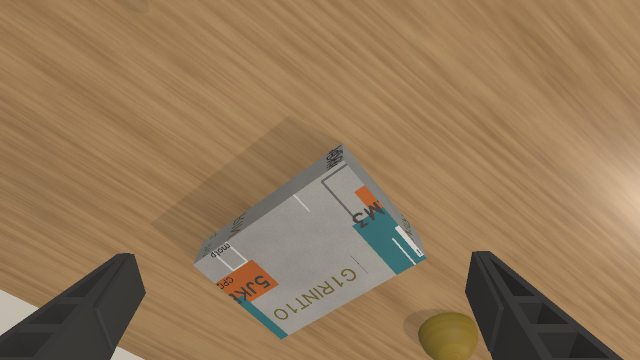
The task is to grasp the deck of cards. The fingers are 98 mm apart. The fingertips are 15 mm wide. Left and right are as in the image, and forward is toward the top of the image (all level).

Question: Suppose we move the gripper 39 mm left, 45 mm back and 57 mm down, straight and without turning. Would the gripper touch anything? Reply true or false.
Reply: false
